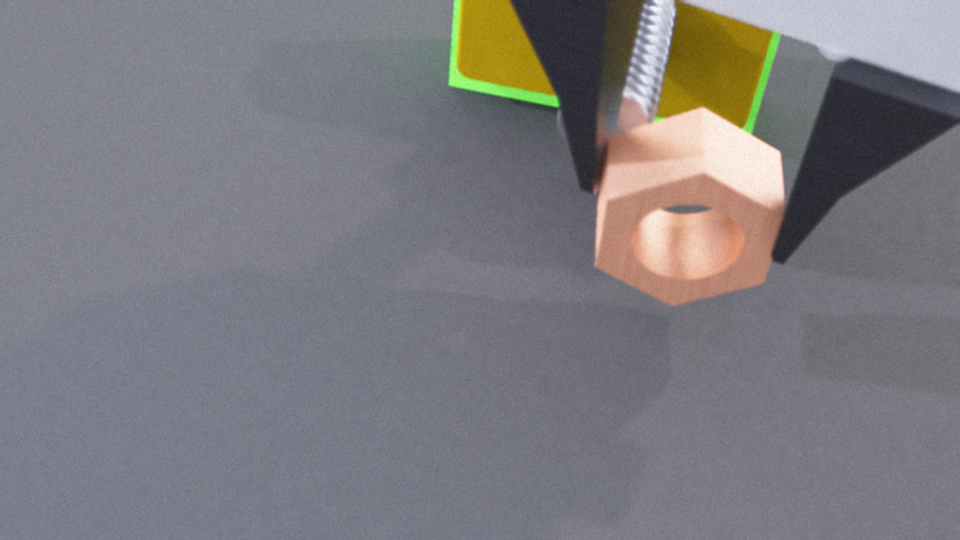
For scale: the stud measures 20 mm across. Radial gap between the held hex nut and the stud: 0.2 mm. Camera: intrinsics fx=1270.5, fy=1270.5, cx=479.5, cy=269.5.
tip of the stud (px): (603, 125)
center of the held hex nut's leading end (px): (686, 178)
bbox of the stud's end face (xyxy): [559, 90, 648, 160]
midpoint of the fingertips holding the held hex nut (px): (683, 219)
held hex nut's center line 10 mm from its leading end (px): (686, 215)
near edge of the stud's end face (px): (610, 90)
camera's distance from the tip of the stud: 25.8 cm
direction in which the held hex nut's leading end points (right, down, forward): [0.09, -0.75, 0.65]
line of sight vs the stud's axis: 40°
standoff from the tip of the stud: 10 mm
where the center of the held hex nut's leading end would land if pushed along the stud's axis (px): (692, 143)
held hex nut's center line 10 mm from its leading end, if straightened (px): (680, 213)
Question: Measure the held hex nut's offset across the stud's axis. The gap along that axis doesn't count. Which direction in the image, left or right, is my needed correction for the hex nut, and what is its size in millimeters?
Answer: Left, 18 mm
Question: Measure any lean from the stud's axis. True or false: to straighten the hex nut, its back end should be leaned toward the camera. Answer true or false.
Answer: true
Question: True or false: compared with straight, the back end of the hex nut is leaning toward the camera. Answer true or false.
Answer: false
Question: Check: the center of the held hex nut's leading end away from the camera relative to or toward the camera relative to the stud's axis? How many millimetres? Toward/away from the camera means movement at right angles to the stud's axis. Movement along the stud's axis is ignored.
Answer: 0 mm
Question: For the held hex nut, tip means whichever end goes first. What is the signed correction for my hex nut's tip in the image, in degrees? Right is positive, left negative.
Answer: 8°
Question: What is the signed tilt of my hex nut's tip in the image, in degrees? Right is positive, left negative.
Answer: -8°
